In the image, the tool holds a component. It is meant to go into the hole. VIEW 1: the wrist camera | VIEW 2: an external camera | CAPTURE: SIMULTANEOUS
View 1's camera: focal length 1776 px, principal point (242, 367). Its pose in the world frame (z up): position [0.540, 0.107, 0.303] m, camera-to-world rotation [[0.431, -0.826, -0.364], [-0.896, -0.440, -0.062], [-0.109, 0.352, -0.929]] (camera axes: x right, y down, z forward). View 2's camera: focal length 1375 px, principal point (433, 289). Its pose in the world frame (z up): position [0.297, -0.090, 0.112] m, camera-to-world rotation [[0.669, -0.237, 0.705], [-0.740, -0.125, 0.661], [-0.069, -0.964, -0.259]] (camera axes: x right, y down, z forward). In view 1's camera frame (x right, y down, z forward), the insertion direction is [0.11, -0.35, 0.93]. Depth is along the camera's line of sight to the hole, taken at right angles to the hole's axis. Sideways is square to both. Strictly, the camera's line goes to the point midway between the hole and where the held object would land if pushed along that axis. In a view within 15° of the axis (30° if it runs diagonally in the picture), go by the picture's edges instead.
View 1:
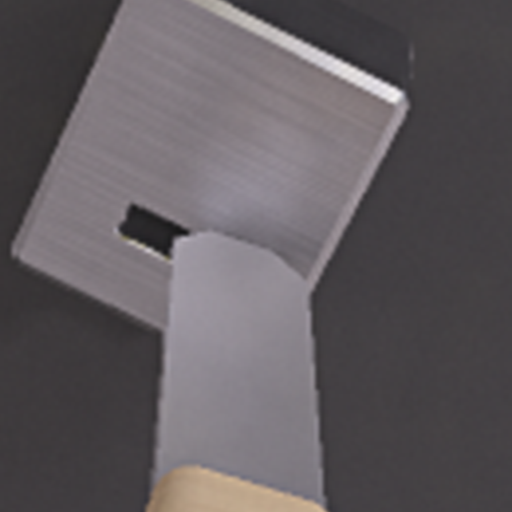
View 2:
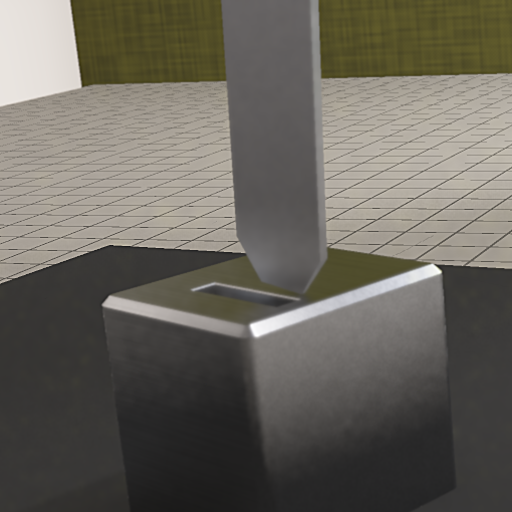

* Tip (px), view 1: (240, 243)
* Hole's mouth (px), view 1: (195, 253)
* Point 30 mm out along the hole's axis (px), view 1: (165, 318)
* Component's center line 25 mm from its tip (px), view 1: (239, 318)
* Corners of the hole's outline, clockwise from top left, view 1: (130, 202), (274, 274), (259, 304), (116, 233)
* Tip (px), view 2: (283, 286)
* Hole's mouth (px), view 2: (244, 294)
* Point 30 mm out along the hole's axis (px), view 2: (227, 134)
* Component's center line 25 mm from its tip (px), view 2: (276, 158)
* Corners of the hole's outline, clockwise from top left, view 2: (192, 289), (214, 283), (299, 299), (276, 306)
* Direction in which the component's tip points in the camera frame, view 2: [0.00, 0.91, 0.41]
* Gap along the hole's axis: 0.9 mm
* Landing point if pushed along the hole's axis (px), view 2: (283, 291)
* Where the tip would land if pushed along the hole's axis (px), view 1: (240, 241)
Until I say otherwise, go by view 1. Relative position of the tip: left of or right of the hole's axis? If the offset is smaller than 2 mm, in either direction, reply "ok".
Right
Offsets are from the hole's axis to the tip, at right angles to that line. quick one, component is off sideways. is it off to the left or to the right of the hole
to the right
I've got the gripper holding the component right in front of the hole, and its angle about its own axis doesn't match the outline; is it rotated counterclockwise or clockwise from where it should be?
It's rotated 5° counterclockwise from where it should be.
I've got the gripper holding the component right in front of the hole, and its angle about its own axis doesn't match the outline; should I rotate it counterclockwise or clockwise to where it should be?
Rotate it 5° clockwise.
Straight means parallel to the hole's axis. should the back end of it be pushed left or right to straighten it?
left
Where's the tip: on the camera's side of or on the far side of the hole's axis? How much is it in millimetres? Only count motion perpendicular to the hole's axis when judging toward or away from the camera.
4.6 mm to the camera's side
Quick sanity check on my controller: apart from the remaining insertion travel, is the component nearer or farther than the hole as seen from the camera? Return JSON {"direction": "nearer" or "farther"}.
{"direction": "nearer"}
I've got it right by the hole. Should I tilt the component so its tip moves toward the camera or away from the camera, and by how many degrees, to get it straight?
Tip away from the camera, 5°
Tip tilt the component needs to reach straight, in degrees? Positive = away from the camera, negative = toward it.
+5°
